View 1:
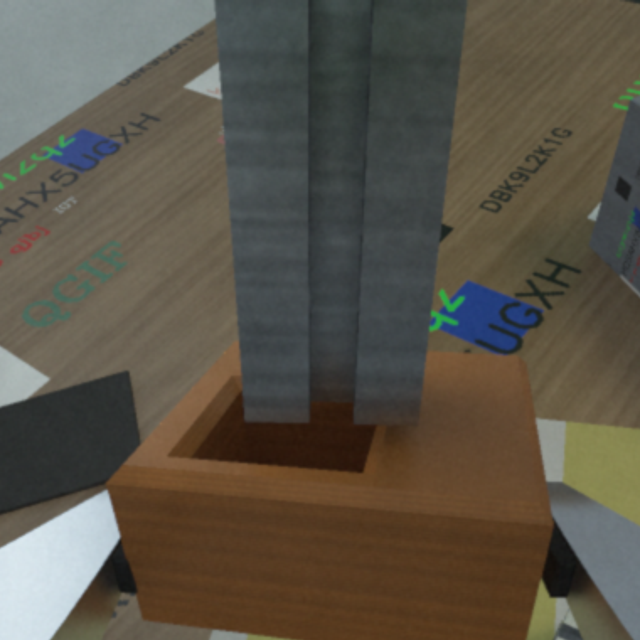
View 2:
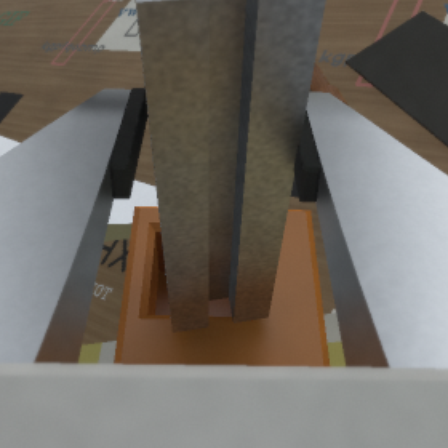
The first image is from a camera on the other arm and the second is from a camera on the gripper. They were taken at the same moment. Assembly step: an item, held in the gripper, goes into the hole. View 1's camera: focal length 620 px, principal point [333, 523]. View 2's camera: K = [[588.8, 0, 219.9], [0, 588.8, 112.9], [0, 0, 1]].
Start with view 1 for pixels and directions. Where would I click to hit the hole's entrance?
[292, 417]
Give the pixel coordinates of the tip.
[332, 386]
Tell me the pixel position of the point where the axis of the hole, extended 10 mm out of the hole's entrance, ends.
[288, 340]
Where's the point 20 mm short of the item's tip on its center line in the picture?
[336, 215]
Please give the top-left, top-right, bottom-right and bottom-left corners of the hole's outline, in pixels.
[239, 380], [384, 389], [361, 465], [184, 450]
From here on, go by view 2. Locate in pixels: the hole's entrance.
[197, 268]
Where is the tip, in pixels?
[213, 280]
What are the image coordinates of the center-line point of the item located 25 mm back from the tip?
[214, 217]
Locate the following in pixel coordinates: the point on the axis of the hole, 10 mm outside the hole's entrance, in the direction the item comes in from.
[197, 244]
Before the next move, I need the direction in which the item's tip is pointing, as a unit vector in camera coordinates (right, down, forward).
[-0.02, 0.68, 0.74]
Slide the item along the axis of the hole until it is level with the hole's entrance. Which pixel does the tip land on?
[212, 287]
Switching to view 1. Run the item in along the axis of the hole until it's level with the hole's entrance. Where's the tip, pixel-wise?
[333, 408]
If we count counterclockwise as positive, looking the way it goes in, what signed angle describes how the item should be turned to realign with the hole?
-10°
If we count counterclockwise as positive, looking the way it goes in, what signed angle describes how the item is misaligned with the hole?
10°
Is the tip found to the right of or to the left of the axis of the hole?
Right
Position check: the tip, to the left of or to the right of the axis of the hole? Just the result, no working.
Right
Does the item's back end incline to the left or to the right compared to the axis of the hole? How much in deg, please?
Right, 2°
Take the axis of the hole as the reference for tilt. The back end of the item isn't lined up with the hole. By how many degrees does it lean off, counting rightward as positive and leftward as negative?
+2°
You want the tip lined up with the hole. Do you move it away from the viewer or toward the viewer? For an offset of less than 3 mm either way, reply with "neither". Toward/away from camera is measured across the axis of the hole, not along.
neither
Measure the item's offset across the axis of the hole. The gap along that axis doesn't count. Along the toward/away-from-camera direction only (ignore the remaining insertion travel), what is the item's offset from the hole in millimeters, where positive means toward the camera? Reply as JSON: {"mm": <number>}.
{"mm": -2.4}
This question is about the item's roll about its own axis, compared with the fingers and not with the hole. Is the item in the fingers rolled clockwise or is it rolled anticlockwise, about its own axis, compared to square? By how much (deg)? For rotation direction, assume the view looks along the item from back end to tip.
Anticlockwise, 10°
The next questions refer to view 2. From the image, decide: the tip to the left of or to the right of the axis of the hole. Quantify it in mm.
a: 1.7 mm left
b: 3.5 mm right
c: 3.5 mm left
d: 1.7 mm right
b
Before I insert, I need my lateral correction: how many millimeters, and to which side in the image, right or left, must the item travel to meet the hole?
3.5 mm, left
